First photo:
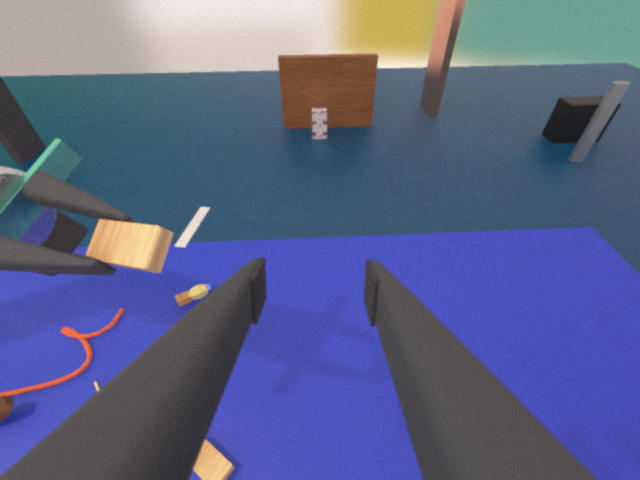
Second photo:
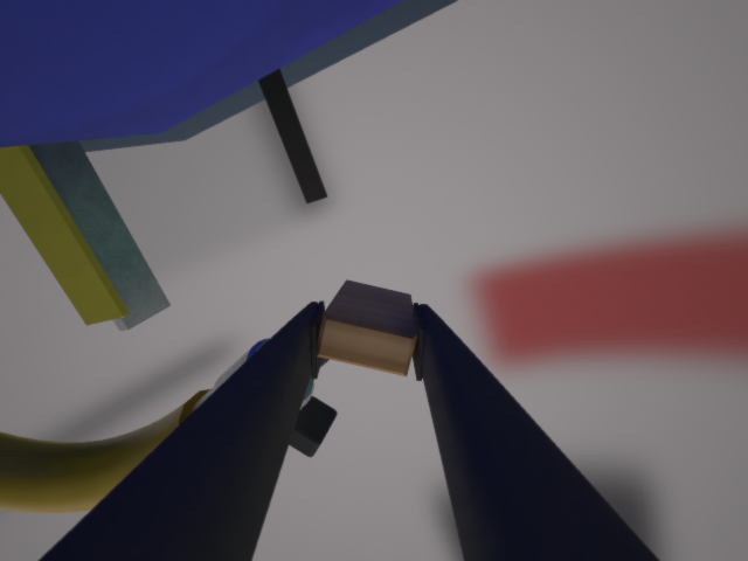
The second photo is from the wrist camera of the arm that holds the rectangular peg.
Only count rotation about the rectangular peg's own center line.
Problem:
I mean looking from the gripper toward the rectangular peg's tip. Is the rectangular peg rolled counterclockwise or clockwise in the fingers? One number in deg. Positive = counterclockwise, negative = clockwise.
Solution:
-11
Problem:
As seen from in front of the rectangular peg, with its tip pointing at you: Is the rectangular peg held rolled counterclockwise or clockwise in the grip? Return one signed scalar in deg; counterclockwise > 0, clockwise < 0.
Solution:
+11
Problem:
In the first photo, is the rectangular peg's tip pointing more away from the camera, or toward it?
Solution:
toward
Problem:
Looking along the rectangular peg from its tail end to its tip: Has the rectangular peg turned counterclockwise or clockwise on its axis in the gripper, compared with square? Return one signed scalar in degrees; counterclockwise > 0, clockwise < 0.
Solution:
-11
